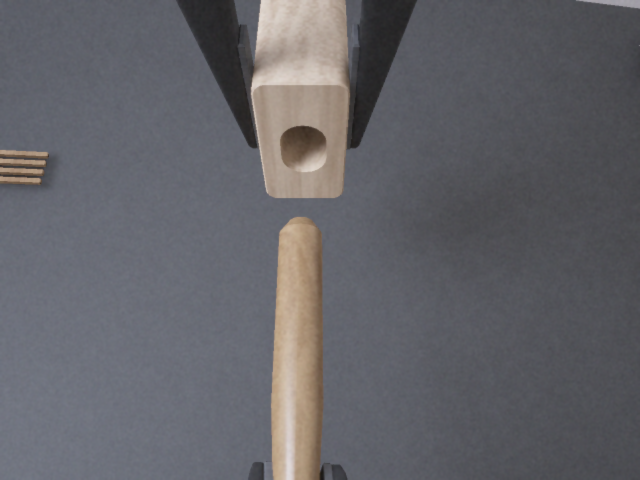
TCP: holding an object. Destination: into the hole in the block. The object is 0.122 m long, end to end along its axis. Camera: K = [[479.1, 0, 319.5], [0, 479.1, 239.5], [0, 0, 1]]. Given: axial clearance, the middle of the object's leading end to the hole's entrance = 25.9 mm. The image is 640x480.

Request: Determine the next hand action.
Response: Shift the object 1.2 mm farther from the camera. Then push it straight in.
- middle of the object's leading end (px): [301, 227]
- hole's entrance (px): [303, 150]
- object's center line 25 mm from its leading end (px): [299, 325]
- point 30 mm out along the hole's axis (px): [301, 244]
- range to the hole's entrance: 13.3 cm
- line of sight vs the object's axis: 57°
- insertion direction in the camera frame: [0.00, -0.85, 0.52]
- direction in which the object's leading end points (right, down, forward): [0.00, -0.85, 0.52]
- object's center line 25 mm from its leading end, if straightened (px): [299, 325]
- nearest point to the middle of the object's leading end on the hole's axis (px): [301, 230]
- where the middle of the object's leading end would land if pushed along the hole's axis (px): [303, 147]
